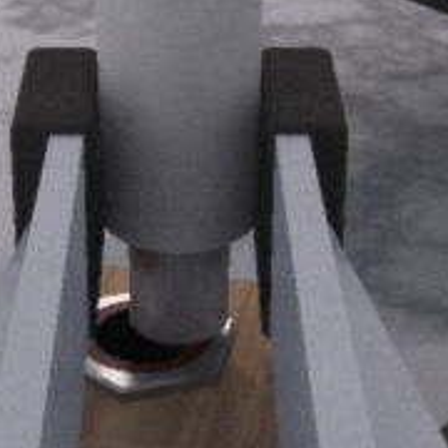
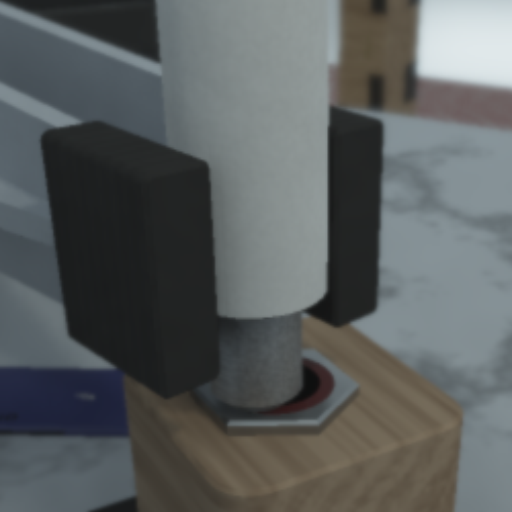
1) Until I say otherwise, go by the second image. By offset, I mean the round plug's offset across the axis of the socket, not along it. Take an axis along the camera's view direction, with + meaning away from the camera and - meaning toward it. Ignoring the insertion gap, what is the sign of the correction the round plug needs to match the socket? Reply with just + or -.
+

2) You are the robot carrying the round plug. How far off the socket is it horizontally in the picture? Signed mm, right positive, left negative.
-2.2 mm
